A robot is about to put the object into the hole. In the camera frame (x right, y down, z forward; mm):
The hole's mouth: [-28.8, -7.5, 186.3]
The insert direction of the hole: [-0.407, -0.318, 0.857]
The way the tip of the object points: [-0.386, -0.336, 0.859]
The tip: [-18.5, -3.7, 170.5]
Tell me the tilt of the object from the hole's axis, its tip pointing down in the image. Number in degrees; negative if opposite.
-1
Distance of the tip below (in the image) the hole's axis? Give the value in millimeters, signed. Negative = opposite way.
-1.9
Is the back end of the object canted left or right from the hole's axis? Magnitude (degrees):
left, 1 deg
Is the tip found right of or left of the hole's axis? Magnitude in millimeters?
right, 2.9 mm
